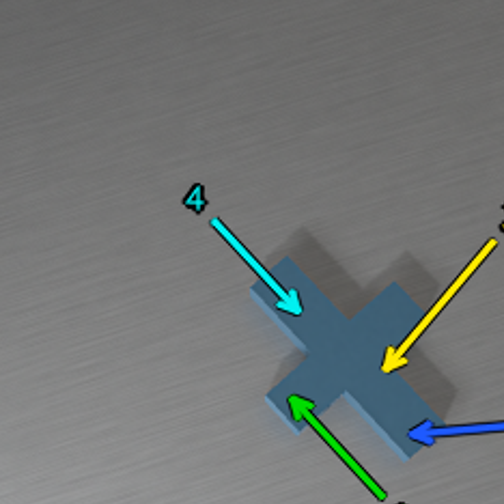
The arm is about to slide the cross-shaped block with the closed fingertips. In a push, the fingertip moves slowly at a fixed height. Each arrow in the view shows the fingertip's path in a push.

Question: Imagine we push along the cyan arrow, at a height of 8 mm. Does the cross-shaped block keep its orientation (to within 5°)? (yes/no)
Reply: yes
